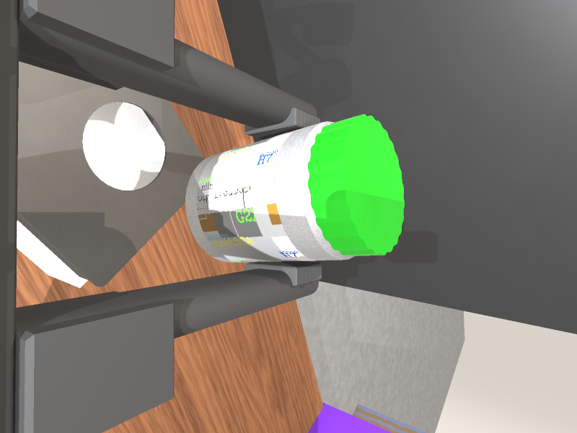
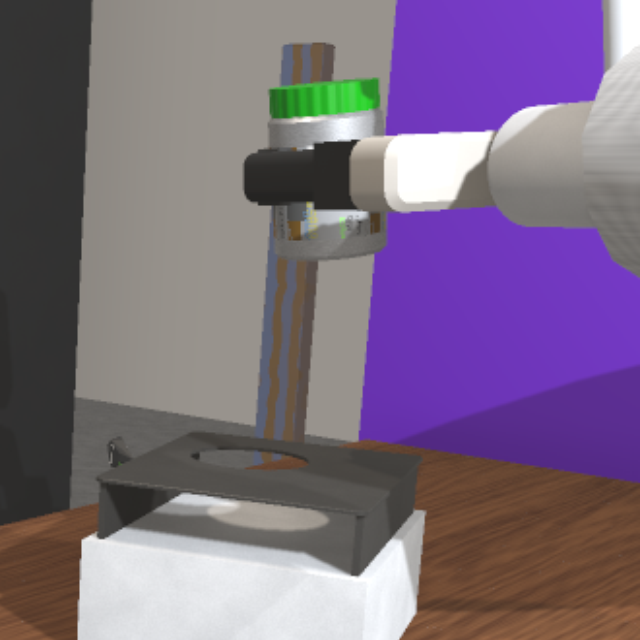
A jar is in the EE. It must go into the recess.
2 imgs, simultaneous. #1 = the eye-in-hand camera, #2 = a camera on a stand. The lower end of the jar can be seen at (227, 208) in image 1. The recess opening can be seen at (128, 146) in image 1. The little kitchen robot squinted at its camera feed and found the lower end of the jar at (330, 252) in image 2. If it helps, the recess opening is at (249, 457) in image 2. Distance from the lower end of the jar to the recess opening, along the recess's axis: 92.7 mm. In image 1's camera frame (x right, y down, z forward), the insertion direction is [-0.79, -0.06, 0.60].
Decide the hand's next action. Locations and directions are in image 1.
Tilt the jar's back end 9° toward the bottom of the picture, pivoting on its leading end. Shift the jar 32.1 mm toward the top of the picture and 6.5 mm further from the camera. Then guide it straight in.
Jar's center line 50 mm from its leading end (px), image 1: (319, 193)
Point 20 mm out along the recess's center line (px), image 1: (146, 145)
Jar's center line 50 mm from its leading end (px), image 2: (325, 137)
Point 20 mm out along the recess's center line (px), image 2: (252, 414)
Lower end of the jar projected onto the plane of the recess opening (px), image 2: (314, 456)
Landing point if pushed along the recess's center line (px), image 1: (121, 199)
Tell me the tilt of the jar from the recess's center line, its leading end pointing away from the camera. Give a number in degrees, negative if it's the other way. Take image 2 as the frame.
6
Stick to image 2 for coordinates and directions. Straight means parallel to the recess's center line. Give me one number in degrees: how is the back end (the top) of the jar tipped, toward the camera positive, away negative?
+6°
